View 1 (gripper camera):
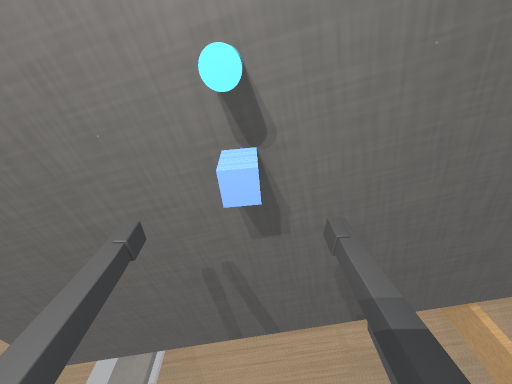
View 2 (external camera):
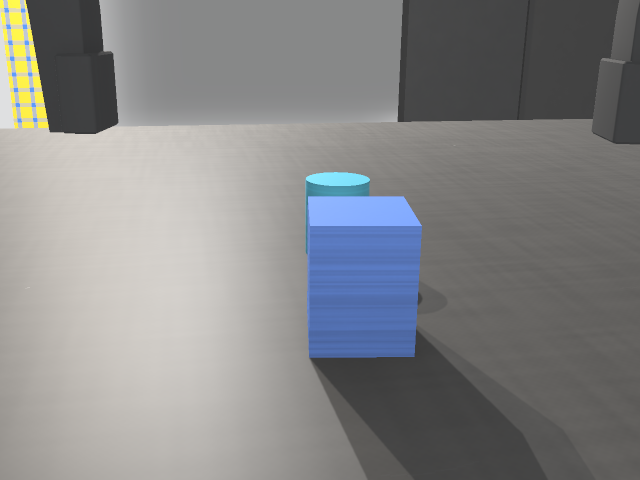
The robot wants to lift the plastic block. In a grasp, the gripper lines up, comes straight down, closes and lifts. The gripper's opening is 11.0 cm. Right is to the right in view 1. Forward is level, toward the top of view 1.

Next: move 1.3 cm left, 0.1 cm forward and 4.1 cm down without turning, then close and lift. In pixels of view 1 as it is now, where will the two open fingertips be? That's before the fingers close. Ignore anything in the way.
[147, 193] and [292, 190]

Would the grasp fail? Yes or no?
No
